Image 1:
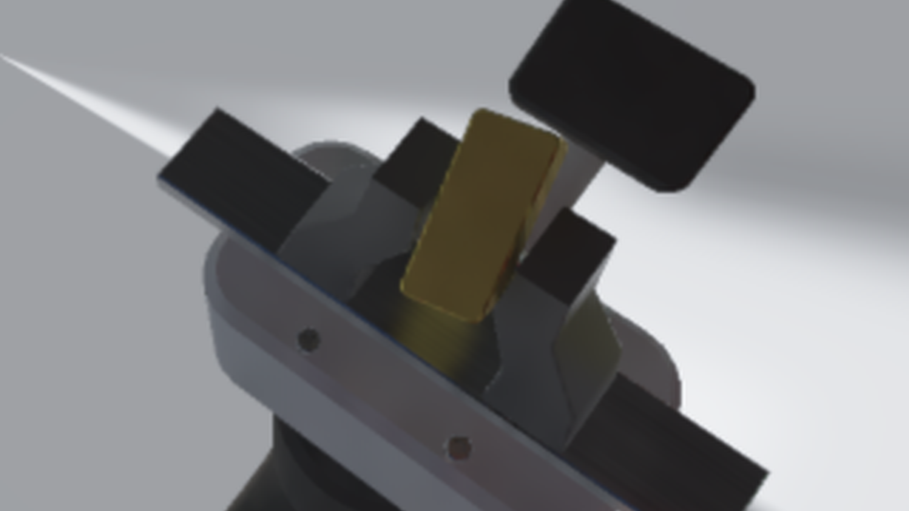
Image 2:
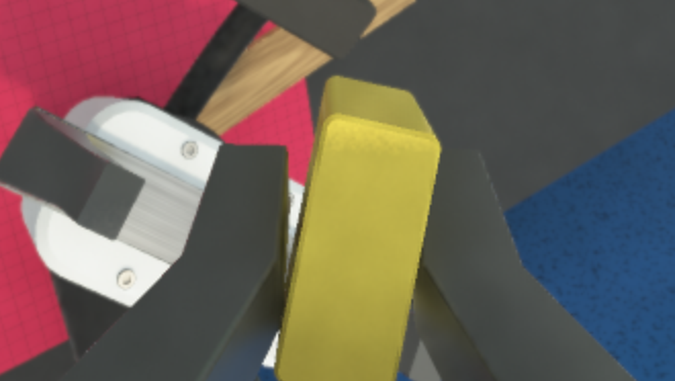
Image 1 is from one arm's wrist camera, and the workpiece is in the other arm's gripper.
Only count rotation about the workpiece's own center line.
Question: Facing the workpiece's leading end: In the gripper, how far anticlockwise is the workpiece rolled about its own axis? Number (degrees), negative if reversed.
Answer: +11
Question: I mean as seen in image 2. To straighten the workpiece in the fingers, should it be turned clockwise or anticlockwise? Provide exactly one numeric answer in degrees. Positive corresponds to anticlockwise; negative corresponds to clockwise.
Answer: +11
